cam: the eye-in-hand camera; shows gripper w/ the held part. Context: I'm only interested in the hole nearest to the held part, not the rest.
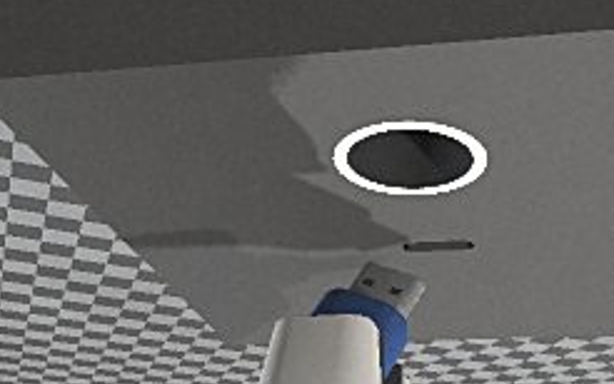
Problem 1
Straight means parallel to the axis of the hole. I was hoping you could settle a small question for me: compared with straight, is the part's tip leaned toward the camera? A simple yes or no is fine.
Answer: No
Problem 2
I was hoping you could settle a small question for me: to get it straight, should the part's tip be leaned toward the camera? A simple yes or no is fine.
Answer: Yes
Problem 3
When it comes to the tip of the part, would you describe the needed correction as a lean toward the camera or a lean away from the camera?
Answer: Toward
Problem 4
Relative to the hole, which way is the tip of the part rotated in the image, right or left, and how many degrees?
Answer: Right, 25 degrees
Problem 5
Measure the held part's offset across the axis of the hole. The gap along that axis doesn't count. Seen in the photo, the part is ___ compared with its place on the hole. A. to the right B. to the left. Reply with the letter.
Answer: B
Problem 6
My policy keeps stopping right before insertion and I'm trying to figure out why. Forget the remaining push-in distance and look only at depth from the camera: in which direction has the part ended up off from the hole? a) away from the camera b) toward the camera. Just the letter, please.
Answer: a
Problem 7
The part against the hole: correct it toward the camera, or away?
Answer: toward the camera
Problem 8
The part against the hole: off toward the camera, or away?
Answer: away
